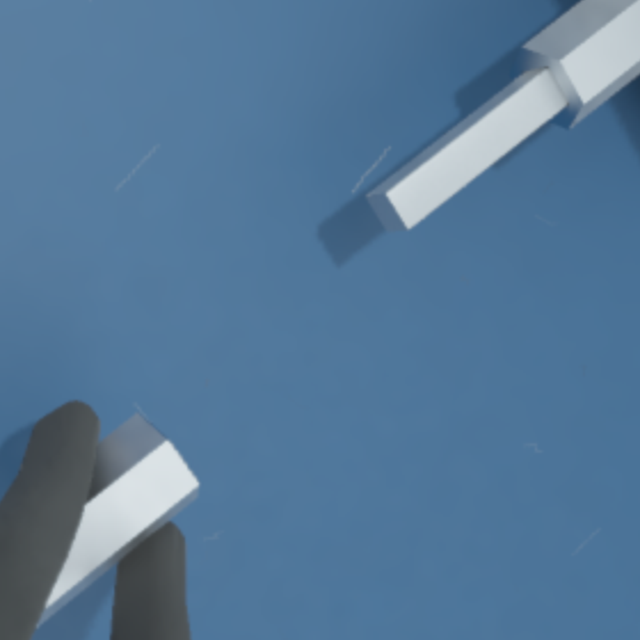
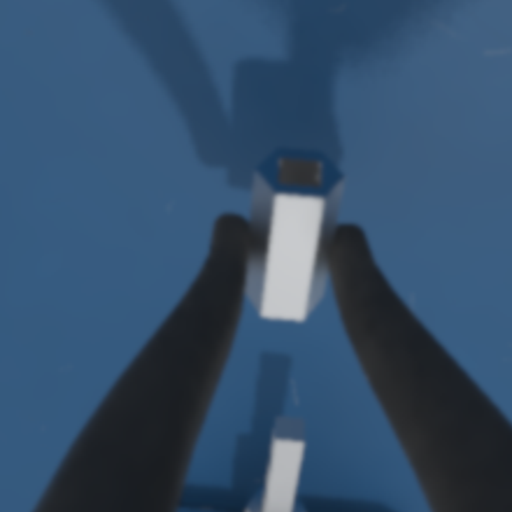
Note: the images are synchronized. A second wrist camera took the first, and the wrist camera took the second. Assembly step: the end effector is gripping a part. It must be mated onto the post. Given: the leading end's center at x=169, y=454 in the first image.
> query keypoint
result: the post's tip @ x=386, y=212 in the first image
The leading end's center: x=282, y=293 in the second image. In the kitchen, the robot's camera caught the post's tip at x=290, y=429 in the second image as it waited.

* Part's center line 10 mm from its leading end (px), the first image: x=110, y=501
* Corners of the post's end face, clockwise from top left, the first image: x=364, y=195, x=386, y=193, x=409, y=230, x=387, y=231
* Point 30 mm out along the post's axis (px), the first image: x=225, y=338
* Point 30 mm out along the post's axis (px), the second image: x=305, y=335
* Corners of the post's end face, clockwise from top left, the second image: x=275, y=415, x=304, y=418, x=304, y=442, x=275, y=440
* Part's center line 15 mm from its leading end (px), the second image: x=291, y=230
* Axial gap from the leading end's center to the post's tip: 46.7 mm
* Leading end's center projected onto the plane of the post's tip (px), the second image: x=261, y=449
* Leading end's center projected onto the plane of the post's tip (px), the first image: x=429, y=247
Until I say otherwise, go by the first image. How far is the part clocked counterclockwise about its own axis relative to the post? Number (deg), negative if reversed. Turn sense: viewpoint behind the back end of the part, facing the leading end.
0
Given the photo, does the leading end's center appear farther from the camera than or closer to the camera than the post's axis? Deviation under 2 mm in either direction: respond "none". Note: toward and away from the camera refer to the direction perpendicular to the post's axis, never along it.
Closer
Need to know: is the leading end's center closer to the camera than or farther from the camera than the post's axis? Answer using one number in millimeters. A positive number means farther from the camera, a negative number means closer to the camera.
-3.9
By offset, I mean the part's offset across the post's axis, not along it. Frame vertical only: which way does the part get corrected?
Toward the top
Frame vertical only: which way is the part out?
Toward the bottom
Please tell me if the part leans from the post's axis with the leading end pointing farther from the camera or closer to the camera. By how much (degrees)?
0 deg
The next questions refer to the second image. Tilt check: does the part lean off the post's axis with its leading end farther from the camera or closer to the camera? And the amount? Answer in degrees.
0 deg
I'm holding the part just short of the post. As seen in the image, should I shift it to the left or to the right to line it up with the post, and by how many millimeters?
To the right, 5.4 mm
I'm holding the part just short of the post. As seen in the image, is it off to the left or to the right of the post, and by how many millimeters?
To the left, 5.4 mm
